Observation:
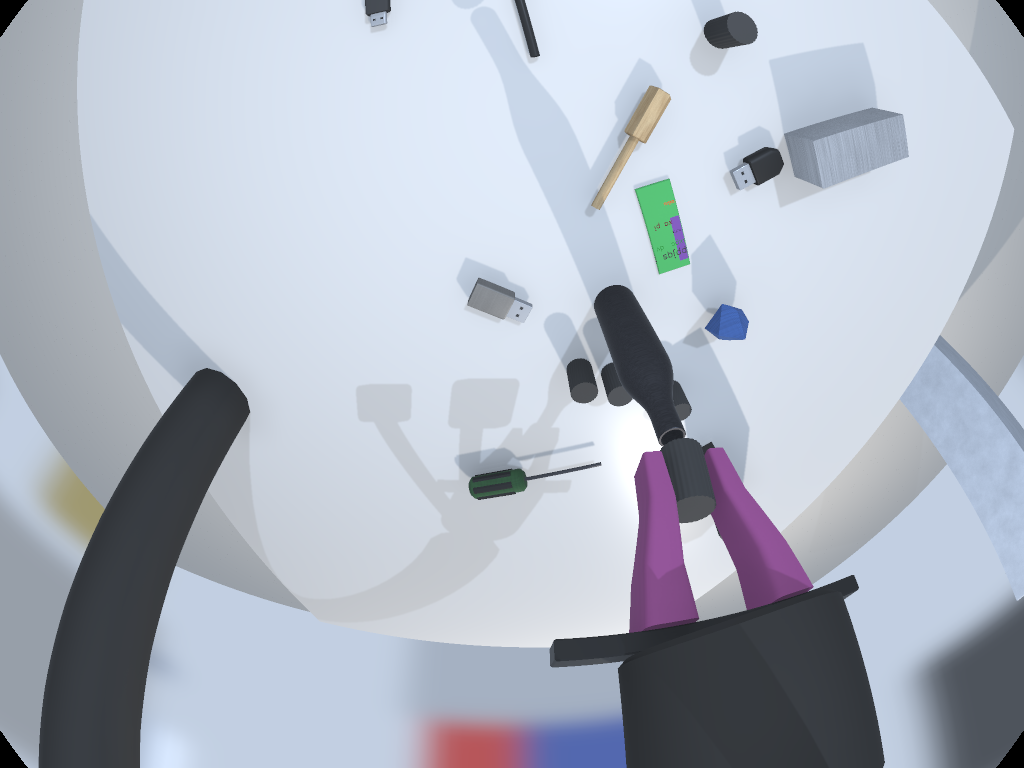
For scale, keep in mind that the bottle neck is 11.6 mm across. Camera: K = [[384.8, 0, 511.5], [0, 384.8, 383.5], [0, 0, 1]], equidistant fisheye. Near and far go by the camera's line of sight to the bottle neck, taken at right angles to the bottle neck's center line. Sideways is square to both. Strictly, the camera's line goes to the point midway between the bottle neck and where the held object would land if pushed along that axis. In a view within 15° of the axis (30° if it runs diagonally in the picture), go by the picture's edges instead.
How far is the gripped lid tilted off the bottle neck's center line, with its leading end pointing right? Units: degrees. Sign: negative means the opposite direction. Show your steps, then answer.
Leading end at (679, 453)
20 mm back along its center line: (689, 497)
If it were straight, that would be at (695, 496)
The difference has a component of 6.1 px left
At about 2.87 px/mm, that's 6.1 / 2.87 = 2.1 mm
Its back end leans asin(2.1 / 20) = 6° that way, so its leading end points right
Answer: 6
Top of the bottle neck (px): (672, 437)
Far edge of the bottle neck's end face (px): (675, 446)
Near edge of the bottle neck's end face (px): (668, 429)
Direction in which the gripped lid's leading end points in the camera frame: [0.12, -0.64, 0.76]
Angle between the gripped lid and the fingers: 7°
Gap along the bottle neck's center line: 8.7 mm
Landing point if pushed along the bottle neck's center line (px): (673, 436)
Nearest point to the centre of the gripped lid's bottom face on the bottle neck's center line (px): (678, 454)
